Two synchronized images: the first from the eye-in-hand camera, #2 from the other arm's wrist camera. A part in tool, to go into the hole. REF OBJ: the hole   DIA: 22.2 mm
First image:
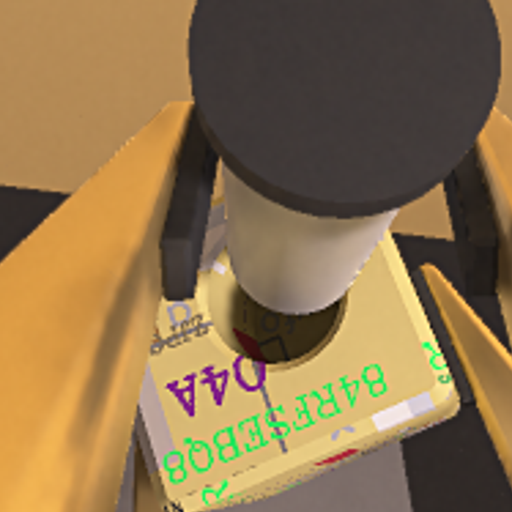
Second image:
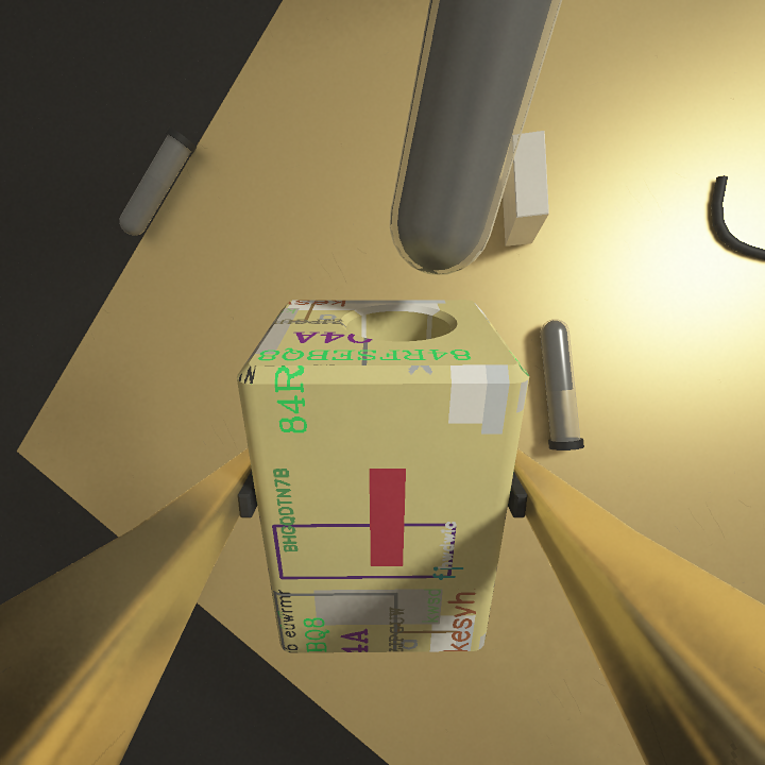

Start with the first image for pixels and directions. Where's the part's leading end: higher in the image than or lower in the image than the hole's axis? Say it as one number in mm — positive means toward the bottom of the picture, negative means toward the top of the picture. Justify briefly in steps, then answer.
Tip at (293, 254), hole at (272, 290)
Gap along the axis ≈ 9.9 mm
Pushed straight in, it lands at (302, 264)
Its miss has a component of 25.9 px toward the top of the picture
Scale that way ≈ 6.33 px/mm
Offset = 25.9 / 6.33 = 4.1 mm
So: -4.1
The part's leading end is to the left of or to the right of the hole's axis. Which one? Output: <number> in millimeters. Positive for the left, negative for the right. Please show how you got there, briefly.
Tip at (293, 254), hole at (272, 290)
Gap along the axis ≈ 9.9 mm
Pushed straight in, it lands at (302, 264)
Its miss has a component of 30.0 px to the right
Scale that way ≈ 6.11 px/mm
Offset = 30.0 / 6.11 = 4.9 mm
So: -4.9
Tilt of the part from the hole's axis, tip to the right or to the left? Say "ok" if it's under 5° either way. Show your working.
Tip at (293, 254)
50 mm back along its center line: (311, 179)
If it were straight, that would be at (224, 182)
The difference has a component of 86.1 px to the right
At about 8.72 px/mm, that's 86.1 / 8.72 = 9.9 mm
Its tail end leans asin(9.9 / 50) = 11° that way, so its tip points to the left
So: Left
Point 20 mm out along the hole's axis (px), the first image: (248, 272)
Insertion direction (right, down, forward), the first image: [0.14, 0.38, 0.91]
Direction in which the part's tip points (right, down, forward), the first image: [-0.06, 0.39, 0.92]
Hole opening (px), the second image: (398, 320)
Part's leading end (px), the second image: (428, 271)
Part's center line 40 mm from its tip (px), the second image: (487, 29)
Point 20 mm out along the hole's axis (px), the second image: (400, 220)
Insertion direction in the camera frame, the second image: [0.00, 0.90, 0.44]
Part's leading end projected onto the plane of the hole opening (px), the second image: (426, 317)
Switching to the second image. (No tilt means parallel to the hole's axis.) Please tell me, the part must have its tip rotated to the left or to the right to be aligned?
To the right.
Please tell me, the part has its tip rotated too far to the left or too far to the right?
Too far to the left.
